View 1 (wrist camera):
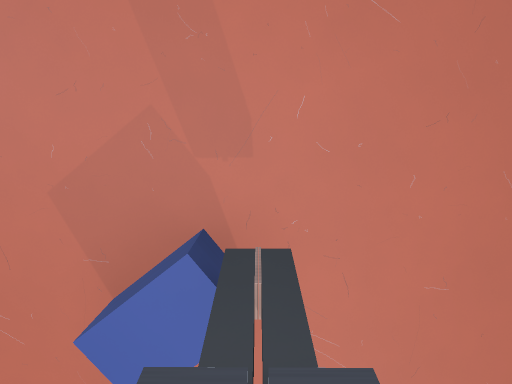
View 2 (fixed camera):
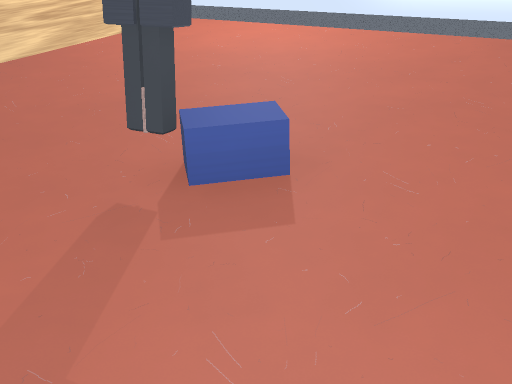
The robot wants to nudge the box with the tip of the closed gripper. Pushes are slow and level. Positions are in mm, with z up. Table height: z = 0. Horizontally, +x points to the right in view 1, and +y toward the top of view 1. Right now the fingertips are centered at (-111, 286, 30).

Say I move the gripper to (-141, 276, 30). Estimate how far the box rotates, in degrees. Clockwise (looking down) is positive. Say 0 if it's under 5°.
-19

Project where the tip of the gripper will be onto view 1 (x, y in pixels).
(187, 284)
